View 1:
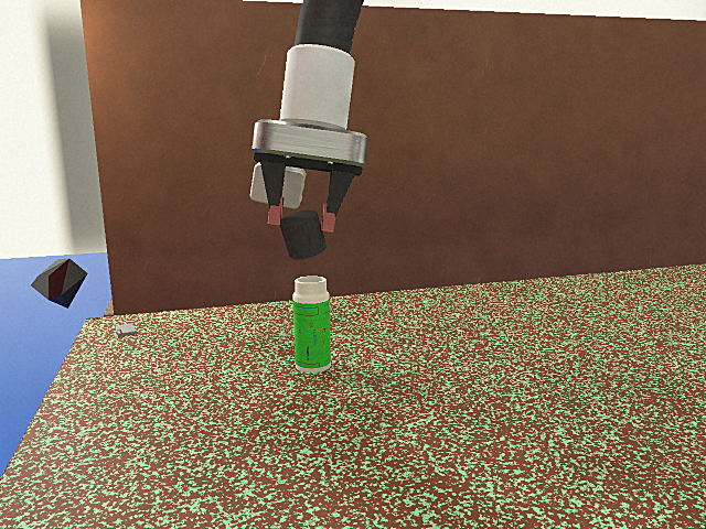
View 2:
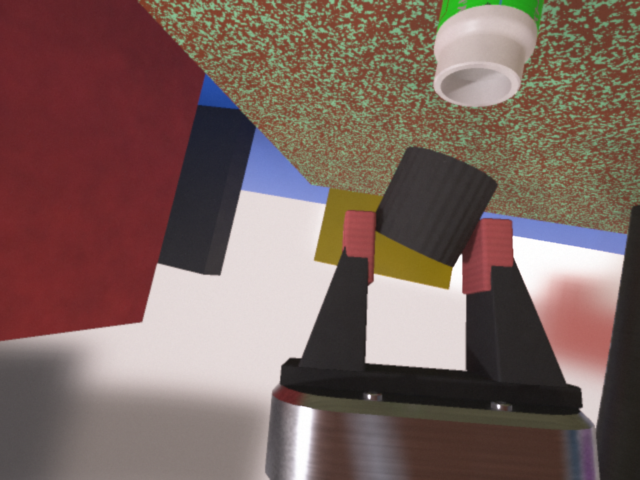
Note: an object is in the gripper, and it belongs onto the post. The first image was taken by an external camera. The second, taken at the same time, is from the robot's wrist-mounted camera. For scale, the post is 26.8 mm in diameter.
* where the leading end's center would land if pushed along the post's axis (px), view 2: (464,94)
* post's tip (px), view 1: (310,279)
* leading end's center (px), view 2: (450,167)
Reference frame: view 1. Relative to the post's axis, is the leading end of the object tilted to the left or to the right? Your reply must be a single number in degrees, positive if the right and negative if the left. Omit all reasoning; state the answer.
+13
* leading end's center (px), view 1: (307,250)
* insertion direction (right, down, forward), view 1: [0.01, 0.98, 0.22]
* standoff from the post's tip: 26.4 mm
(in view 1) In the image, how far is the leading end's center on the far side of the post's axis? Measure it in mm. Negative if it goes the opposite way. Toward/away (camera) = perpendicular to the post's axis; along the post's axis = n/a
-5.1
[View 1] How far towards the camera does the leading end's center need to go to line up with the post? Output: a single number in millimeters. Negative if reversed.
-5.1
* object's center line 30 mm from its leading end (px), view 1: (298,218)
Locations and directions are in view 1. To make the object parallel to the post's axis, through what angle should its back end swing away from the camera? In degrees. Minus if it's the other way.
+12
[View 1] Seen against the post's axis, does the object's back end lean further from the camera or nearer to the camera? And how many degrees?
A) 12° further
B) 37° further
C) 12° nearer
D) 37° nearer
C
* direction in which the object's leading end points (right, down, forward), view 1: [0.23, 0.88, 0.42]
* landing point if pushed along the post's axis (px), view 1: (308,281)
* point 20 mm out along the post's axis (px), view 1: (309,256)
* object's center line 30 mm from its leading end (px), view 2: (410,245)
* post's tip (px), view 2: (474,87)
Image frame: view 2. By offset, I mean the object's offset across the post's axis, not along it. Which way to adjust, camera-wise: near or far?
Near.
